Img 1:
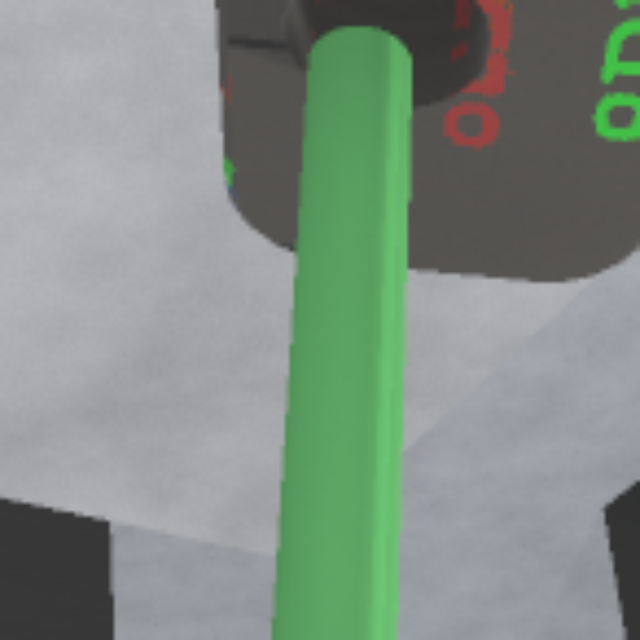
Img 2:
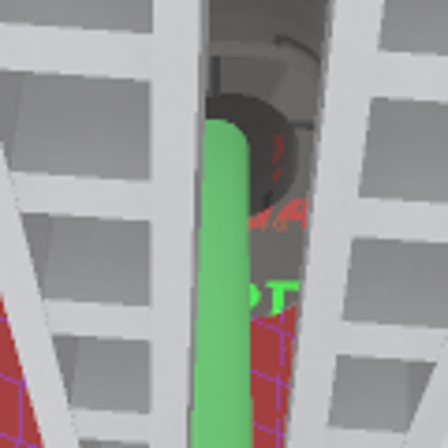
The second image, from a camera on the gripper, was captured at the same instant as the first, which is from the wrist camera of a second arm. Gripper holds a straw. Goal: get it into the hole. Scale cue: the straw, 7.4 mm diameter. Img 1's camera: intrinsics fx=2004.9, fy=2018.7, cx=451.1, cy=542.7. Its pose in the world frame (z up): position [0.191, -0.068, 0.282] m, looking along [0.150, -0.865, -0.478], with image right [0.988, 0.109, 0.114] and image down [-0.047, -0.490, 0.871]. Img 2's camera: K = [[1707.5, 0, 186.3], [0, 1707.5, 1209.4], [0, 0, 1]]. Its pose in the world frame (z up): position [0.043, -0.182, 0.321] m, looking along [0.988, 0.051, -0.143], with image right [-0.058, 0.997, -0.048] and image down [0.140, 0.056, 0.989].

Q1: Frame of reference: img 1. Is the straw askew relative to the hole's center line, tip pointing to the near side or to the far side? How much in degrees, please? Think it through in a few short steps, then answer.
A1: If it were straight, the straw would be seen about 47° from end-on
It's seen about 45° from end-on
Its back end leans 47 - 45 = 2° to the near side, so its tip points to the far side
Answer: 2° to the far side

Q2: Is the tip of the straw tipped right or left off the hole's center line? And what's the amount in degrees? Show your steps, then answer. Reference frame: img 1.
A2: Tip at (360, 65)
30 mm back along its center line: (344, 407)
If it were straight, that would be at (316, 415)
The difference has a component of 27.7 px right
At about 15.65 px/mm, that's 27.7 / 15.65 = 1.8 mm
Its back end leans asin(1.8 / 30) = 3° that way, so its tip points left
Answer: 3° left

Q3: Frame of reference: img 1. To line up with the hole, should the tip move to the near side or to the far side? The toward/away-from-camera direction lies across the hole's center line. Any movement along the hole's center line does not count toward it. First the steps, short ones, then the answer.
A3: Img 1: tip at (360, 65), hole at (387, 36)
Img 2: tip at (213, 149), hole at (231, 158)
Let g be the gap along the axis, d the offset away from img 1's camera, and s the offset to the right in img 1
s ≈ -1.6 mm
In img 1 it looks 2.2 mm out along the axis: 0.72 g + 0.69 d + 0.01 s = 2.2
In img 2 it looks -2.0 mm across the axis (right is positive): -1.0 d - 0.07 s = -2.0
Solving: g = 1.1 mm, d = 2.1 mm
Answer: Near side
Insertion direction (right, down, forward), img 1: [0.07, -0.86, 0.50]
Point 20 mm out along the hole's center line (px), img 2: (226, 301)
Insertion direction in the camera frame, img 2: [0.04, -0.95, 0.32]
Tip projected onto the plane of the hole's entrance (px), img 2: (213, 142)
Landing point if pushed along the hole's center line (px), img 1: (361, 53)
